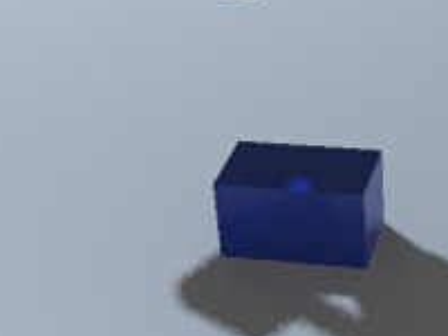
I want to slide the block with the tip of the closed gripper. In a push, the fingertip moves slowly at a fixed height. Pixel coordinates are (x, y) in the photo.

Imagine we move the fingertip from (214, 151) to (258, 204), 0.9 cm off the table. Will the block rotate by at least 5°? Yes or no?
Yes
